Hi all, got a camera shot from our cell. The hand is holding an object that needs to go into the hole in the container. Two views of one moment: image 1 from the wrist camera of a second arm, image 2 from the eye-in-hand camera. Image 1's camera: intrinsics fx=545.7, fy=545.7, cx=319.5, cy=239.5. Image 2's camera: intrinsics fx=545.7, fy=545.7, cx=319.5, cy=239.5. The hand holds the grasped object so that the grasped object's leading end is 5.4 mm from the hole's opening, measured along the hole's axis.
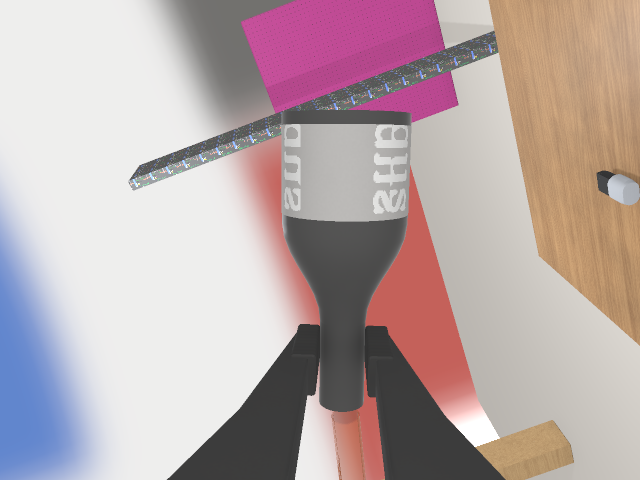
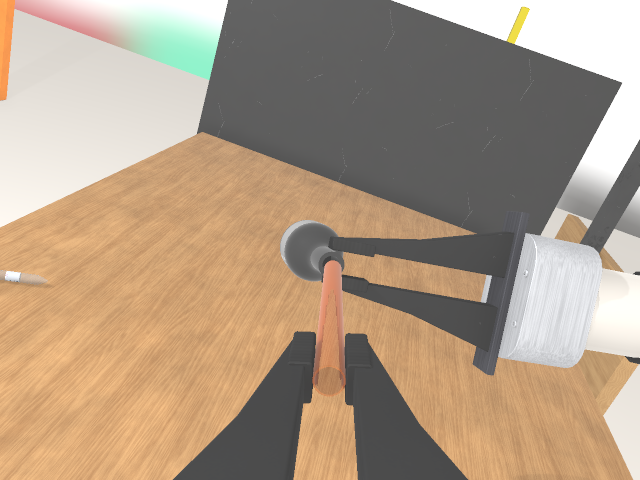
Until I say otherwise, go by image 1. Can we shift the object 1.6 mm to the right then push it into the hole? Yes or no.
No. That move goes the wrong way. Swing the object's rear end 6° to the left and 11° toward the viewer, pivoting on its tip. Move the object 1.6 mm to the left. Then slide it straight in.
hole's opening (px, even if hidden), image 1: [341, 401]
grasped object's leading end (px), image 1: [345, 415]
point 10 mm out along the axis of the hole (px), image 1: [340, 426]
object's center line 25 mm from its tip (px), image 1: [351, 468]
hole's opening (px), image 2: [331, 264]
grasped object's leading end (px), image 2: [332, 268]
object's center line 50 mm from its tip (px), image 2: [332, 289]
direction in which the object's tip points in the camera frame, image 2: [0.03, -0.16, 0.99]
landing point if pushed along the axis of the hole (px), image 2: [331, 267]
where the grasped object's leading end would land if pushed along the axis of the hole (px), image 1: [345, 401]
